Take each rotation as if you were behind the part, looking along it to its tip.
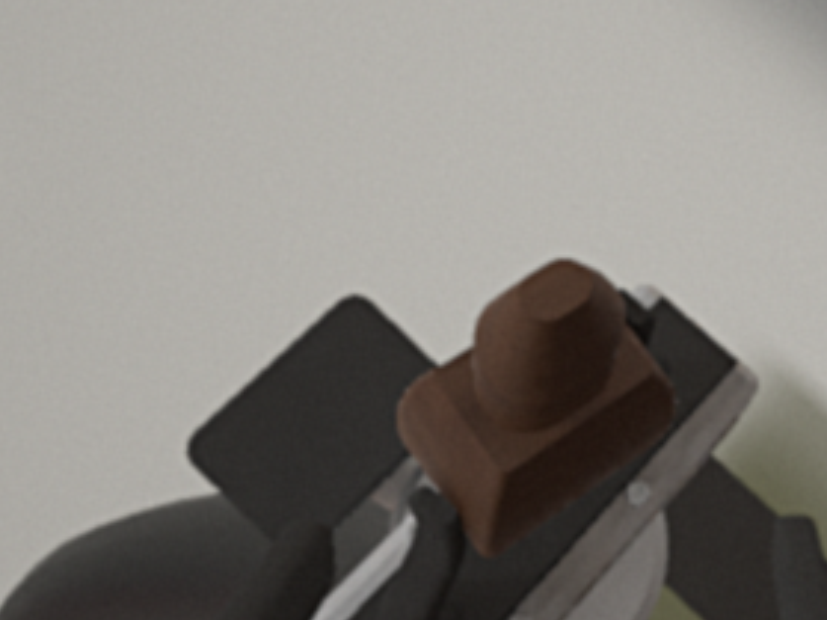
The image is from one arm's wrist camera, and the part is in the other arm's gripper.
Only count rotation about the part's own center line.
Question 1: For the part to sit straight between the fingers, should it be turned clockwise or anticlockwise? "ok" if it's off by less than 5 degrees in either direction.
Clockwise
